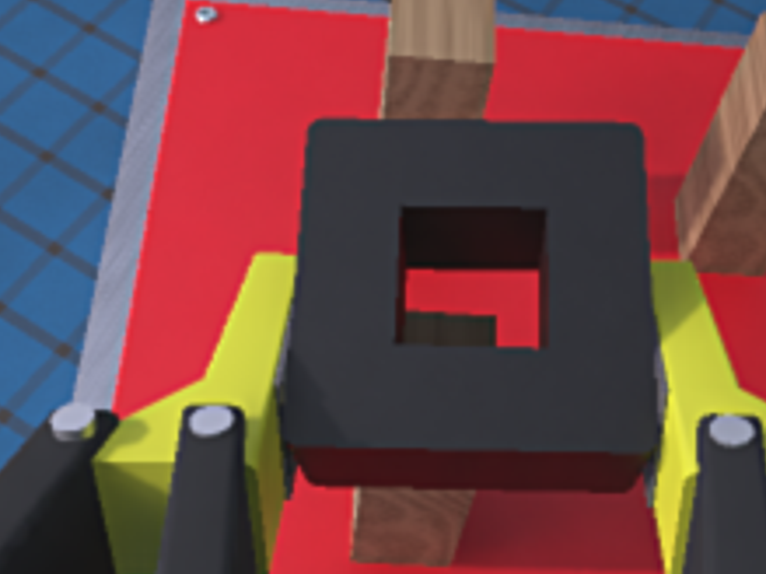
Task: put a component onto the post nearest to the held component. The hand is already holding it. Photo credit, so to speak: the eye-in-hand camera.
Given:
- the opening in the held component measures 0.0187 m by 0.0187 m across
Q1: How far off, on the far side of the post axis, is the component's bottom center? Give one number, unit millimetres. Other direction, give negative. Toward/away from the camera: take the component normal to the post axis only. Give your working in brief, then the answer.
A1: Bottom at (471, 332), post at (435, 366)
Gap along the axis ≈ 8.4 mm
Pushed straight on, it lands at (464, 360)
Its miss has a component of 12.7 px to the far side
Scale that way ≈ 6.15 px/mm
Offset = 12.7 / 6.15 = 2.1 mm
Final answer: +2.1
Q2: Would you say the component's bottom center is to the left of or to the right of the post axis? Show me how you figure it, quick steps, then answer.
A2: Bottom at (471, 332), post at (435, 366)
Gap along the axis ≈ 8.4 mm
Pushed straight on, it lands at (464, 360)
Its miss has a component of 27.2 px right
Scale that way ≈ 6.92 px/mm
Offset = 27.2 / 6.92 = 3.9 mm
Final answer: right
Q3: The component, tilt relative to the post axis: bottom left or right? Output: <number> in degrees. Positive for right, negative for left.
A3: +5
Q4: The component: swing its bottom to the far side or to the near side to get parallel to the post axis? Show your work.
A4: Bottom at (471, 332)
20 mm back along its center line: (472, 277)
If it were straight, that would be at (492, 256)
The difference has a component of 22.9 px to the near side
At about 6.74 px/mm, that's 22.9 / 6.74 = 3.4 mm
Its top leans asin(3.4 / 20) = 10° that way, so its bottom points to the far side
Final answer: near side
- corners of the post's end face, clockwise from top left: (375, 307), (496, 315), (497, 428), (369, 420)
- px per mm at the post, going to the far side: 6.2
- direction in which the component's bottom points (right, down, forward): [0.01, 0.42, 0.91]
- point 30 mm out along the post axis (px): (459, 255)
